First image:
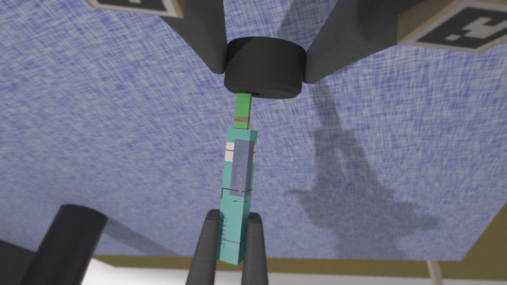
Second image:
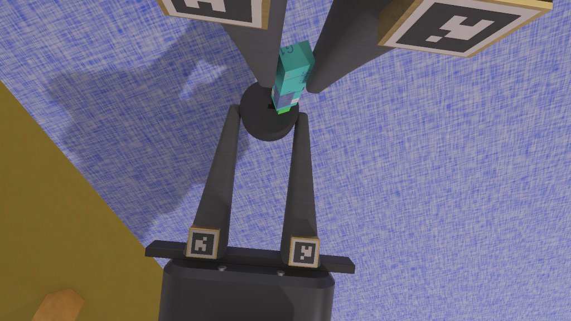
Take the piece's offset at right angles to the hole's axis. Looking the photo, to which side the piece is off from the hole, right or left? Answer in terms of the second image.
Right

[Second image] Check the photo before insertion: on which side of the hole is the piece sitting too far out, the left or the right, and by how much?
The right, 3.8 mm

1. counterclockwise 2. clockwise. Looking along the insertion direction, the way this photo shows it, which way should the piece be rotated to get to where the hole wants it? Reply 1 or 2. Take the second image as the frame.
2

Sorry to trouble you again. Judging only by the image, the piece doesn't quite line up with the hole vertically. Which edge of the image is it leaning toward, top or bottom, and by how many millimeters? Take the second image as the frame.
Bottom, 3.0 mm

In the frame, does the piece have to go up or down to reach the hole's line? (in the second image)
It has to go up in the frame.

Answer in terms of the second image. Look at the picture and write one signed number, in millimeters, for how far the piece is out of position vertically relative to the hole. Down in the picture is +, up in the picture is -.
+3.0 mm
